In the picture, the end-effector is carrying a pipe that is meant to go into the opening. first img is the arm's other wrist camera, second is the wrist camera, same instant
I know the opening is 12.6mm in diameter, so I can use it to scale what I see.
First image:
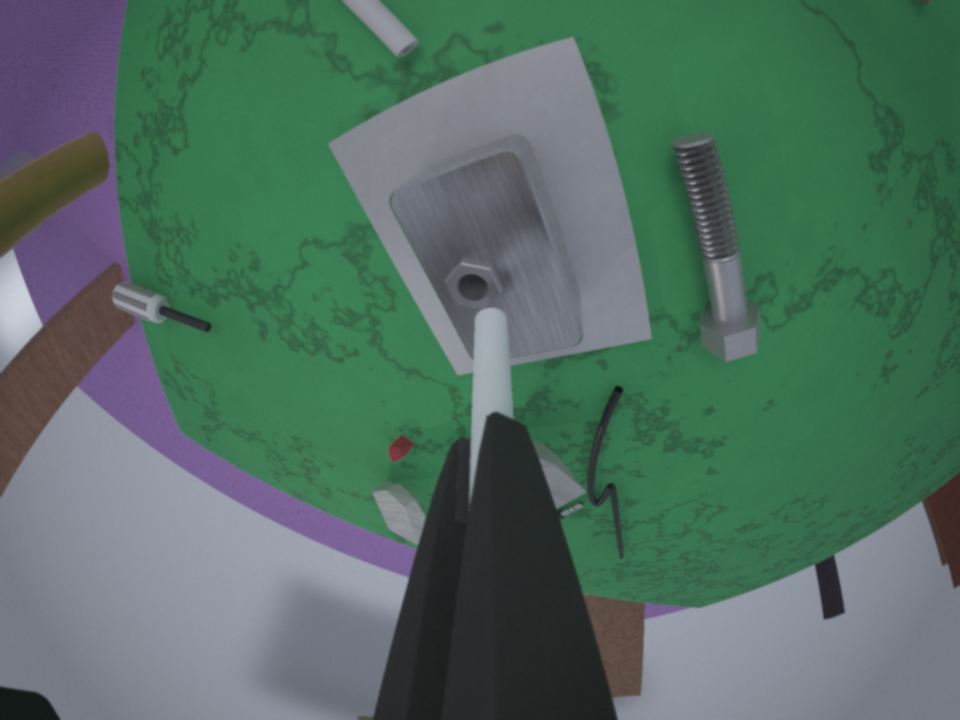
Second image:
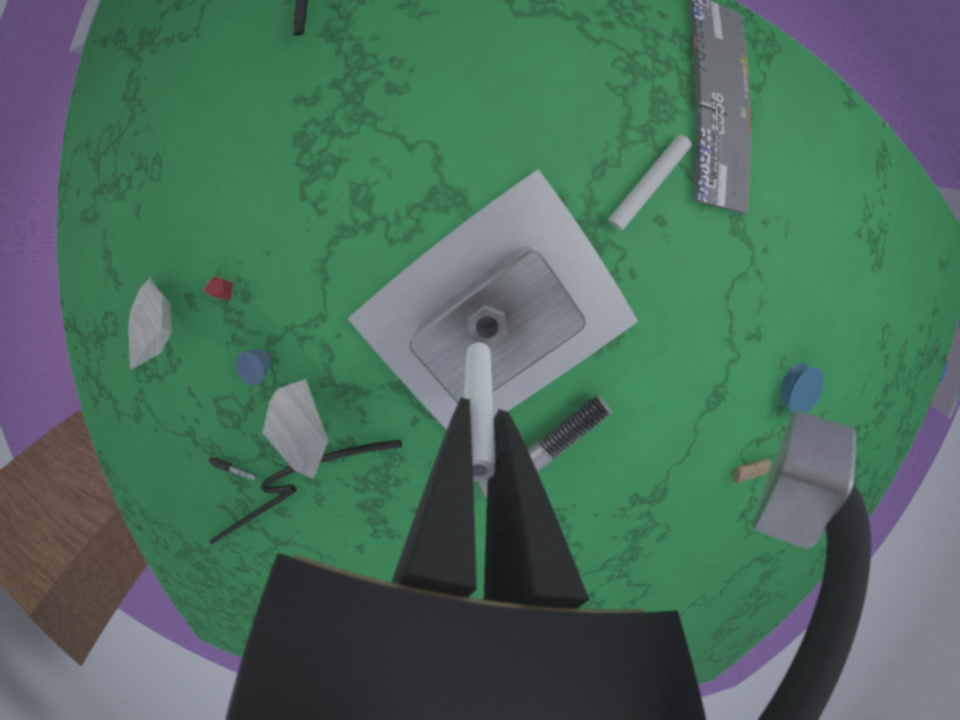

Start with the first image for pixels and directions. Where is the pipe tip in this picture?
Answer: (491, 320)
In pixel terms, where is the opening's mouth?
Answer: (472, 287)
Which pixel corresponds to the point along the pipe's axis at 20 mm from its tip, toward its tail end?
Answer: (491, 357)
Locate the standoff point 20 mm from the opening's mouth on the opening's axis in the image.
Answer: (462, 316)
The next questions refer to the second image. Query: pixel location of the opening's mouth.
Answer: (487, 327)
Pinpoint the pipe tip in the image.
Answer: (478, 352)
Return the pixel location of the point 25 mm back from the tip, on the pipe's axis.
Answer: (478, 379)
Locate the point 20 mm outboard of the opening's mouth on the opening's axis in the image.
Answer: (488, 338)
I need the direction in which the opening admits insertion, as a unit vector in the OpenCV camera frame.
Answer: [0.00, -0.36, 0.93]
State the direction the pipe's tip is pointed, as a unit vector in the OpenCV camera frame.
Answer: [0.00, -0.51, 0.86]
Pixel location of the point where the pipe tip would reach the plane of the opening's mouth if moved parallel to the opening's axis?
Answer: (478, 346)
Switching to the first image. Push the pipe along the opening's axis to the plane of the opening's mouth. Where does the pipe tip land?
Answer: (495, 305)
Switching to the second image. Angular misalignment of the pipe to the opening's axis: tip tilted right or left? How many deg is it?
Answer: 0.4° right
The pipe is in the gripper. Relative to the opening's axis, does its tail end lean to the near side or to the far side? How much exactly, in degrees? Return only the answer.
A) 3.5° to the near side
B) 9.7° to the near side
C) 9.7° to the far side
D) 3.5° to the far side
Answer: C
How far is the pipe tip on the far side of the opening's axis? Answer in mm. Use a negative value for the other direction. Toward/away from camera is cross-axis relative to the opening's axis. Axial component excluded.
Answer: 10.6
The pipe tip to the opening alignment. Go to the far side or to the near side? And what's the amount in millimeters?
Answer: 10.6 mm to the near side
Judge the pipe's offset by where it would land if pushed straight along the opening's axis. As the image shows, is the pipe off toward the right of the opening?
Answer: No
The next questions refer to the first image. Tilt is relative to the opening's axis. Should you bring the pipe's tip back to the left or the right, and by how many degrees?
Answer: The right, 9.7°
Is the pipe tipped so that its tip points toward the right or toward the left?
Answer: Its tip points toward the left.
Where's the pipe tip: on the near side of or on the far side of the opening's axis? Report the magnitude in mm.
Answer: 4.8 mm to the far side
